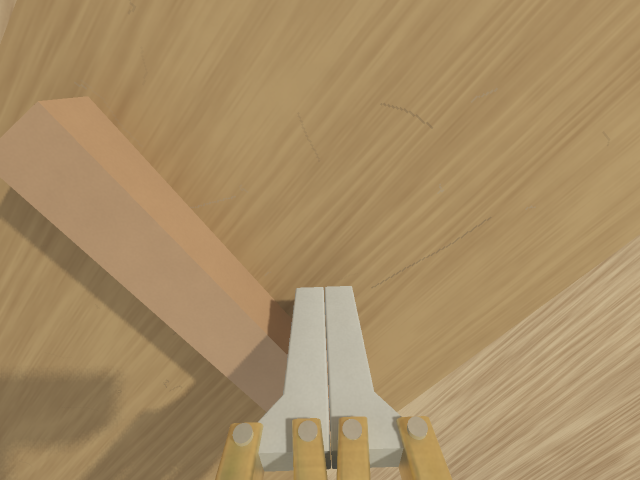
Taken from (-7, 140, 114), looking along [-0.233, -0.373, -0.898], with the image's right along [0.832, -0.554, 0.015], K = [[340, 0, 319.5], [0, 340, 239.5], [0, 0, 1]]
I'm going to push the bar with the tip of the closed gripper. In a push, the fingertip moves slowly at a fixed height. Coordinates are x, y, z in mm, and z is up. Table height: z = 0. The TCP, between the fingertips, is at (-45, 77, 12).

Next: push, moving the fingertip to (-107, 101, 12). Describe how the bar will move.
It slides, and turns clockwise by about 35° (seen from above).

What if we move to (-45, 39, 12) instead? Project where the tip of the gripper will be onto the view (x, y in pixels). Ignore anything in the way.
(376, 361)
